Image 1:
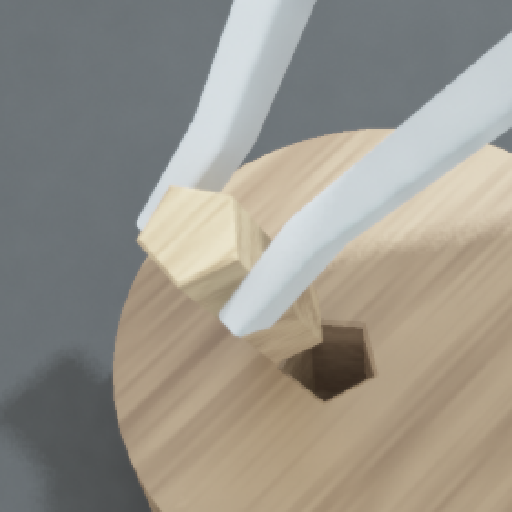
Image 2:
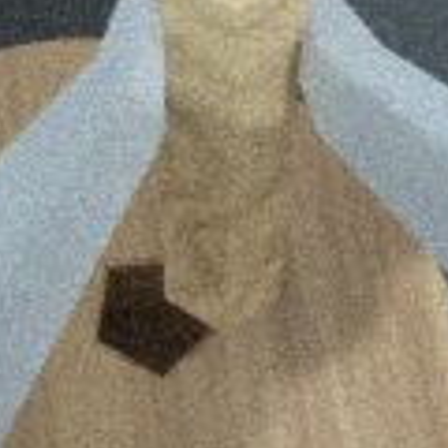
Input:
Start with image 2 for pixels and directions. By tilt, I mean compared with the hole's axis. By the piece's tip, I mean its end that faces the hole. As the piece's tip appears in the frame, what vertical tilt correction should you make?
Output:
Tip tilted up
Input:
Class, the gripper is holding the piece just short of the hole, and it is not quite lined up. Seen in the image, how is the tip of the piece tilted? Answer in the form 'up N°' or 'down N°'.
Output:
down 17°
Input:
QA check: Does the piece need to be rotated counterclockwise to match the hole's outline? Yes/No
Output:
Yes
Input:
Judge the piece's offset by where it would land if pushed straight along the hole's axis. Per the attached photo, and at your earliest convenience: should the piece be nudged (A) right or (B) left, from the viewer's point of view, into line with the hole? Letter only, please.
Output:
B
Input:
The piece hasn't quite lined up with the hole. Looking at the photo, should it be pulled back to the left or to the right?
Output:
It should be pulled back to the left.
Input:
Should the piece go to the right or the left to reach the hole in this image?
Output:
The left
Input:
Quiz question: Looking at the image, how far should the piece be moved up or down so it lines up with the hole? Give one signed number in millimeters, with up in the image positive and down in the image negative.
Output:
-3.5 mm
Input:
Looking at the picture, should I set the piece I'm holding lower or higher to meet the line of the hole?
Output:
lower
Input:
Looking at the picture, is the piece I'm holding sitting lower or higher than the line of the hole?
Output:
higher
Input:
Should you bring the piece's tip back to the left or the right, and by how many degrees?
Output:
The left, 8°
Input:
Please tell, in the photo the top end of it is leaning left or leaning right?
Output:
left
